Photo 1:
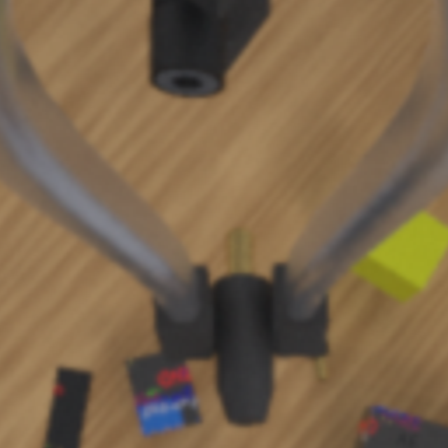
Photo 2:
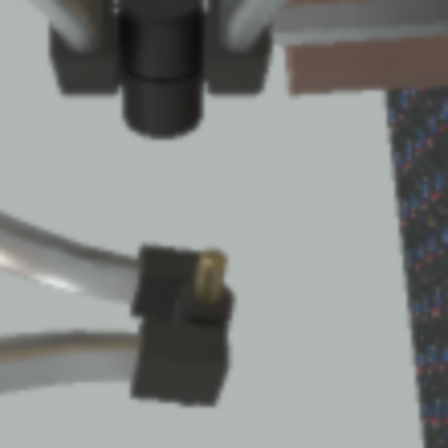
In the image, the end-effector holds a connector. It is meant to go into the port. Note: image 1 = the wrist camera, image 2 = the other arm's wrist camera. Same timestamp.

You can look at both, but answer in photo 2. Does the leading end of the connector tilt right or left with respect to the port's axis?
Right
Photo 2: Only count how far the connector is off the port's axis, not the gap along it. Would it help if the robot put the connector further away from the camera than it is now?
Yes
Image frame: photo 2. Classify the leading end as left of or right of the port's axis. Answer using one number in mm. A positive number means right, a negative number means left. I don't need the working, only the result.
+9.5
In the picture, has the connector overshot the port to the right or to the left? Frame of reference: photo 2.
It has overshot to the right.
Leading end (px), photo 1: (239, 231)
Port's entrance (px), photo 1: (187, 82)
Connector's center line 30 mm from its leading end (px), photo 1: (245, 376)
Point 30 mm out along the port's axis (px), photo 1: (184, 238)
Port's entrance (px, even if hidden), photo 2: (163, 114)
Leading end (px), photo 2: (214, 254)
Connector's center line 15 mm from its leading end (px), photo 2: (203, 311)
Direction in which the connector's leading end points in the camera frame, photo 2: [0.18, -0.76, -0.62]
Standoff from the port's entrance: 25.7 mm
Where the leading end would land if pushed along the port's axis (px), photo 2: (216, 149)
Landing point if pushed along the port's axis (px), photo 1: (241, 104)
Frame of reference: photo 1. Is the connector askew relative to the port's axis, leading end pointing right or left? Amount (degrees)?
Left, 3°
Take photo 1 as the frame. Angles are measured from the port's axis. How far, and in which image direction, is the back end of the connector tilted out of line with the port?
3° to the right
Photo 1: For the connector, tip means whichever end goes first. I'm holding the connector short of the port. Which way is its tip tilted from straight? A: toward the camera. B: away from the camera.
B
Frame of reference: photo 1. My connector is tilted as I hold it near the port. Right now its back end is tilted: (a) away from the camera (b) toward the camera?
b
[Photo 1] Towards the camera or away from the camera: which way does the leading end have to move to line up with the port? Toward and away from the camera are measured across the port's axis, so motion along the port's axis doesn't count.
Towards
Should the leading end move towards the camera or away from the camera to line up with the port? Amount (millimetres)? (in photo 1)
Towards, 8.7 mm
